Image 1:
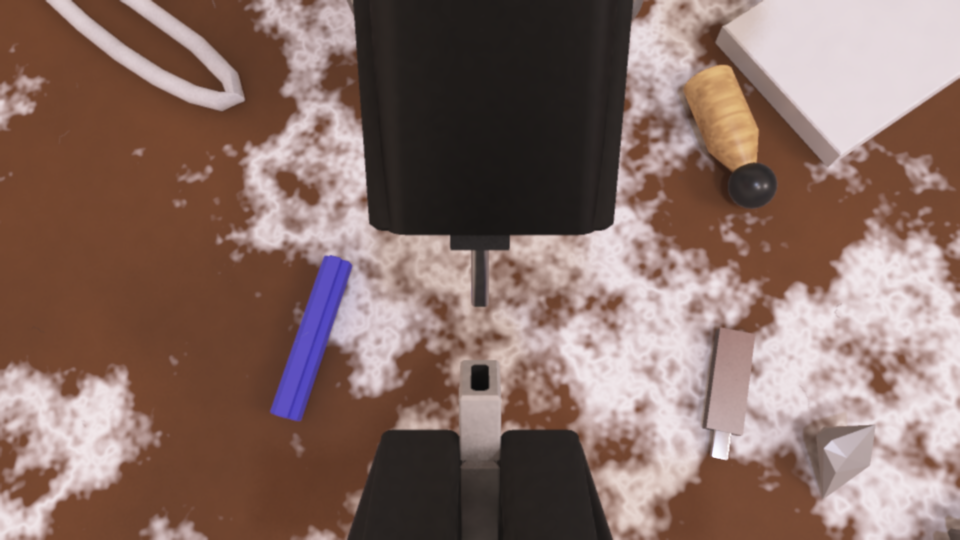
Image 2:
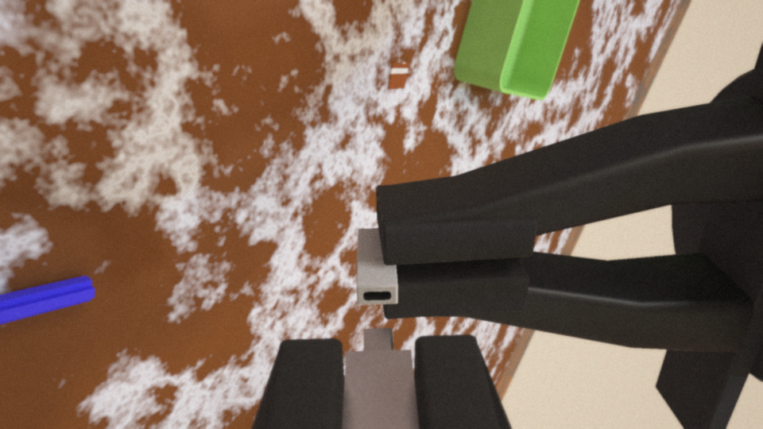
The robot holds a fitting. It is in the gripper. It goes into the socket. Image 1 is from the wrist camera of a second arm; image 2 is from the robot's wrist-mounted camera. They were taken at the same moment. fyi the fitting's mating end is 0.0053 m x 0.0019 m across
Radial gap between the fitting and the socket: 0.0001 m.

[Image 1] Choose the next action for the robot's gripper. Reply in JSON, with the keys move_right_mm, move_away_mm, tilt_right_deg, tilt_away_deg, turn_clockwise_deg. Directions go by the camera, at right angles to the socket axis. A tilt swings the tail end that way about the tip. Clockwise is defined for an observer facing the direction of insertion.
{"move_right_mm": 0.0, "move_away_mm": 0.0, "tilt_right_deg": 0, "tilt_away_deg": 0, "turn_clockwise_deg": 0}

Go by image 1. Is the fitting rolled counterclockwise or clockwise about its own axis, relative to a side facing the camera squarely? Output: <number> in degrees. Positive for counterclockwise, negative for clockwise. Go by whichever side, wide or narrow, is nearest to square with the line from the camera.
0
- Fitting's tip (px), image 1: (480, 296)
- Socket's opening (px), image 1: (479, 377)
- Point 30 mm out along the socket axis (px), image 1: (479, 127)
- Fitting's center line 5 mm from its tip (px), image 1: (480, 255)
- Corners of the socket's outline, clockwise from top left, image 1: (470, 364), (489, 364), (489, 390), (470, 390)
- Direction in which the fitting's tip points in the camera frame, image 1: [0.00, 0.91, 0.42]
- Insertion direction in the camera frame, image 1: [0.00, 0.91, 0.42]
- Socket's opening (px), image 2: (377, 295)
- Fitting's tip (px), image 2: (378, 332)
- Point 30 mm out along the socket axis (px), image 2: (380, 415)
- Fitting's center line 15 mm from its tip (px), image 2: (379, 394)
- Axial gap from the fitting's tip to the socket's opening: 10.8 mm
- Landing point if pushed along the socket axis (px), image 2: (377, 295)
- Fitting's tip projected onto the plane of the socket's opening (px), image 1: (480, 377)
